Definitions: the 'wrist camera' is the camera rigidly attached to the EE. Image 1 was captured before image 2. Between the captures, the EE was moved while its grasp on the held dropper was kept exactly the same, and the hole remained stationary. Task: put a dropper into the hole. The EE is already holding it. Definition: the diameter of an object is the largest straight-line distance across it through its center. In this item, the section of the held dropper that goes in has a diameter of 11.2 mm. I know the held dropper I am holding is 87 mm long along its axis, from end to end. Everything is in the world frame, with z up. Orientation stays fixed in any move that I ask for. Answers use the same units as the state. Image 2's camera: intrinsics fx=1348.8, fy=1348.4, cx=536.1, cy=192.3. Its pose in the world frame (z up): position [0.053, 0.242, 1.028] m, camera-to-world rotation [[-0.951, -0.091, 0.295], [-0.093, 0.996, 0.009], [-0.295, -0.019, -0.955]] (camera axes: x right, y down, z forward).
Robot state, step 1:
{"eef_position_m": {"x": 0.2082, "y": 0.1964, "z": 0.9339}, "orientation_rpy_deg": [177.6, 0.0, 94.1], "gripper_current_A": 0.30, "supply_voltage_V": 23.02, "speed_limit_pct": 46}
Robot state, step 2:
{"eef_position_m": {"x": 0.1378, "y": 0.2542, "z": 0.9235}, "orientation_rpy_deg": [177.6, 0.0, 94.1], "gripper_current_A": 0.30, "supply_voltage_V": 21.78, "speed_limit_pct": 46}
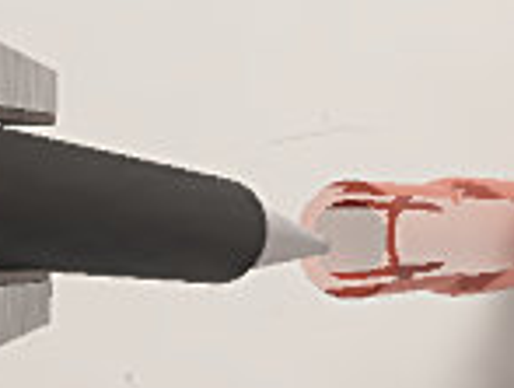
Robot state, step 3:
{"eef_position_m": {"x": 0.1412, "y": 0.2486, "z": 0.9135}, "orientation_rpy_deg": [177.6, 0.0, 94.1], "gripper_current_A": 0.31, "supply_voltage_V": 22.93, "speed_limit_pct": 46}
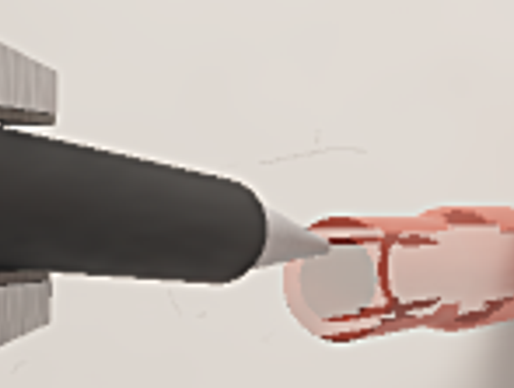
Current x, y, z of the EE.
{"x": 0.1412, "y": 0.2486, "z": 0.9135}

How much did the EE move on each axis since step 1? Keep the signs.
{"x": -0.0670, "y": 0.0522, "z": -0.0204}
